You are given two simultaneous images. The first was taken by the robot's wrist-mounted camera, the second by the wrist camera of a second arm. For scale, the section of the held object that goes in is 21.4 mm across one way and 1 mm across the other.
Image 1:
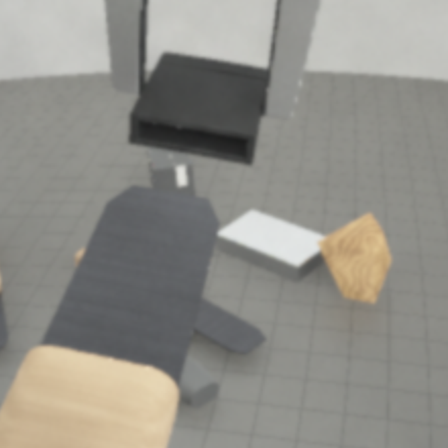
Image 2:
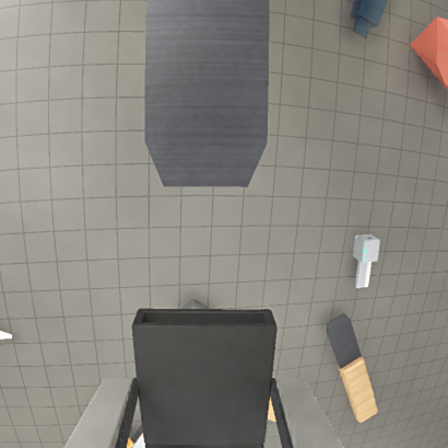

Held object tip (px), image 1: [170, 192]
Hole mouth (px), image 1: [191, 139]
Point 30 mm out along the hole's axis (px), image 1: [166, 208]
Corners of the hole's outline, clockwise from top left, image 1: [136, 120], [248, 140], [245, 158], [136, 138]
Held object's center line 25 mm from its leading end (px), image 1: [143, 268]
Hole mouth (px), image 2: [204, 317]
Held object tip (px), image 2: [205, 186]
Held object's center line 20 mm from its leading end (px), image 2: [206, 74]
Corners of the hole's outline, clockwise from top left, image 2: [144, 311], [264, 312], [267, 322], [141, 321]
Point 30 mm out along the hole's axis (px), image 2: [205, 166]
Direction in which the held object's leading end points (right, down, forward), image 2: [-0.01, 0.94, 0.35]
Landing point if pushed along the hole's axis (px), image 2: [204, 320]
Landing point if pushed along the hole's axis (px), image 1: [191, 133]
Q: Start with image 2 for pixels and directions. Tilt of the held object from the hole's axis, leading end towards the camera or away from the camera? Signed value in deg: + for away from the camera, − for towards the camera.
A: -0.1
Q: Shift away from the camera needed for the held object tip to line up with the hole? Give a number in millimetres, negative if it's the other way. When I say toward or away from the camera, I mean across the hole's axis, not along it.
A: 1.5
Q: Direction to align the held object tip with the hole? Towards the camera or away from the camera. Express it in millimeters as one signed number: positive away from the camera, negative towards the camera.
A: 1.5
